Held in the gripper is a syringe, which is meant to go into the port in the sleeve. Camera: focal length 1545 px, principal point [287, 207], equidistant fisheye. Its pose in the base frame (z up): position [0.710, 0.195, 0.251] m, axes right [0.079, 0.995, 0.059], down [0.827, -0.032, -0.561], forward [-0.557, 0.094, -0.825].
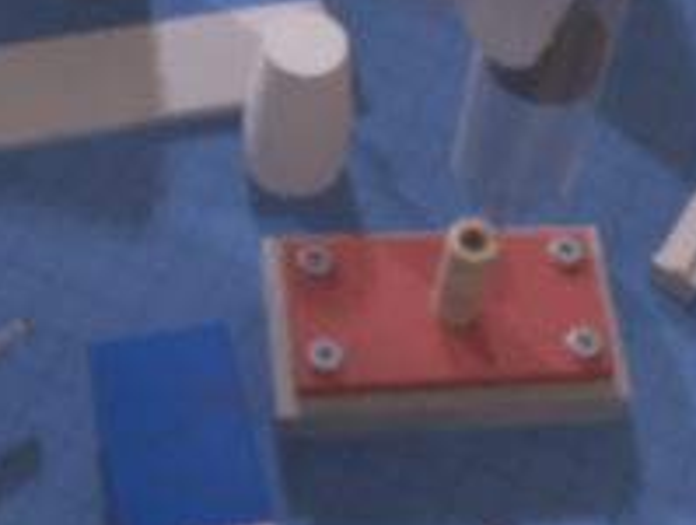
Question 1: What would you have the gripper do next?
Move the syringe 3 mm to the left. Then guide it straight in.
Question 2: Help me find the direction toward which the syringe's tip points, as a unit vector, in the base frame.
[0.02, 0.01, -1.00]
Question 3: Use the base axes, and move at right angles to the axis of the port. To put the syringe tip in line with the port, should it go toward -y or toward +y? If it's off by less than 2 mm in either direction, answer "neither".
-y
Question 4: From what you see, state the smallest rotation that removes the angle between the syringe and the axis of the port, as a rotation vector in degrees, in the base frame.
[0, 1, 0]
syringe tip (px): [493, 234]
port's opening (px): [473, 239]
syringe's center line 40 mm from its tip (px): [535, 81]
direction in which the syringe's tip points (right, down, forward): [-0.05, 0.58, 0.81]
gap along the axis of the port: 3 mm
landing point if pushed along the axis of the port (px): [490, 244]
